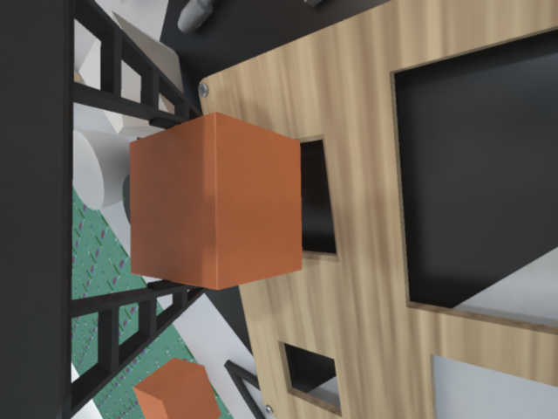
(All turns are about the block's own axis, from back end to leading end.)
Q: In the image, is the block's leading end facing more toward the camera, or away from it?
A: Away

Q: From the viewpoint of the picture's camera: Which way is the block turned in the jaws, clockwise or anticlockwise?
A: Anticlockwise
